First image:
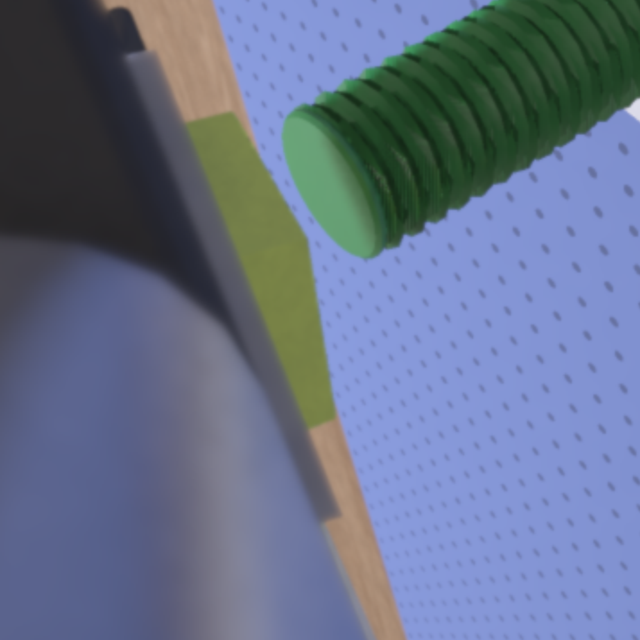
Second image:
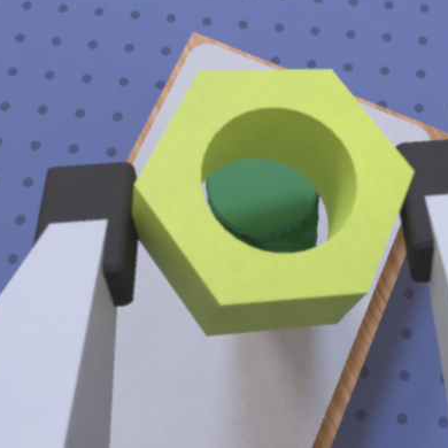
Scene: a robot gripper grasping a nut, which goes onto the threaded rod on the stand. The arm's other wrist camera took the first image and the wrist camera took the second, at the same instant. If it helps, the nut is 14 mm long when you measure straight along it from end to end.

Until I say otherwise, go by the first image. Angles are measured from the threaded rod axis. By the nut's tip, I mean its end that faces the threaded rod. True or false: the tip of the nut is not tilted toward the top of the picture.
True
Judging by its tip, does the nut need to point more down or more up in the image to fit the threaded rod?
up
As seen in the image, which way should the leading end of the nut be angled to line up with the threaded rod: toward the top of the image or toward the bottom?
top
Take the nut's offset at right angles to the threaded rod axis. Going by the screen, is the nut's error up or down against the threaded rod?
The error is down on the screen.
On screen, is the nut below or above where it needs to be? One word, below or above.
below
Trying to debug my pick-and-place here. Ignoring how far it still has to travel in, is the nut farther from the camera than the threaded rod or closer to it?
Closer
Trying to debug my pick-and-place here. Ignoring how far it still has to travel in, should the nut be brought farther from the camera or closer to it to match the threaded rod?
Farther
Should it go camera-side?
No.
